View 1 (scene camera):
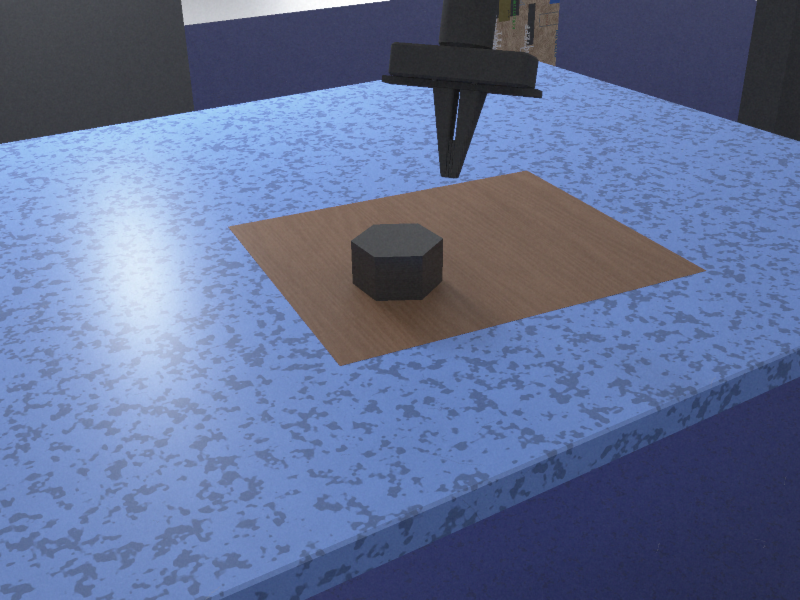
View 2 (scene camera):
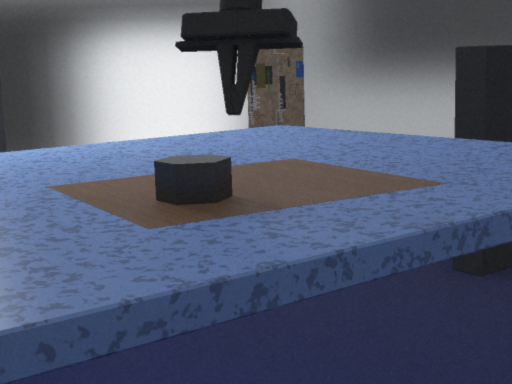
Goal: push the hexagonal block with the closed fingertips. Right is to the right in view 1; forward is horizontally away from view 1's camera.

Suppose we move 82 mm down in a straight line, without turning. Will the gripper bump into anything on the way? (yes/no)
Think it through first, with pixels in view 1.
Path of the gripper's tip: (449, 177) to (448, 266)
Height above the table: 78 mm to -4 mm
After 78 mm, a finger hits the table at (447, 260).
Answer: yes
